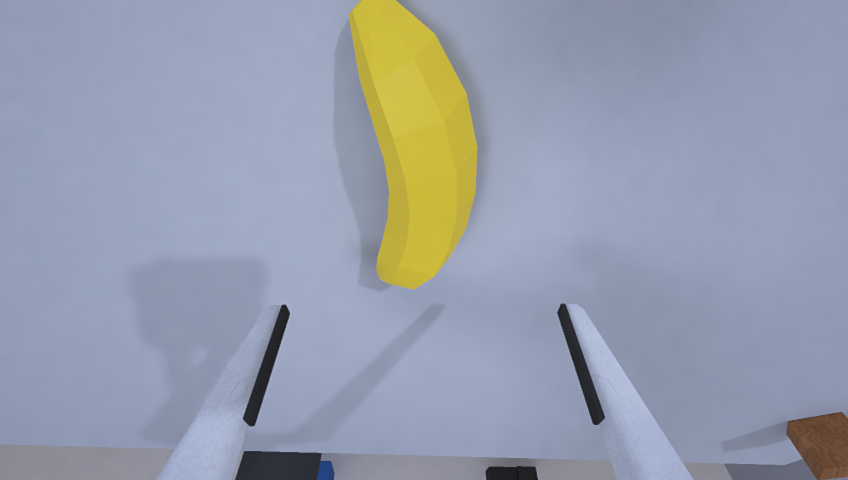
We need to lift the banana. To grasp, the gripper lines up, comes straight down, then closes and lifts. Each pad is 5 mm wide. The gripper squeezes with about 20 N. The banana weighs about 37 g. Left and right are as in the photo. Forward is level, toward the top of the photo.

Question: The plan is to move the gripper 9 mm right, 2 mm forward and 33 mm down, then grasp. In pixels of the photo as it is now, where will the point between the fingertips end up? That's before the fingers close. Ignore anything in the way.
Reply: (447, 228)

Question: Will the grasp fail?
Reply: No
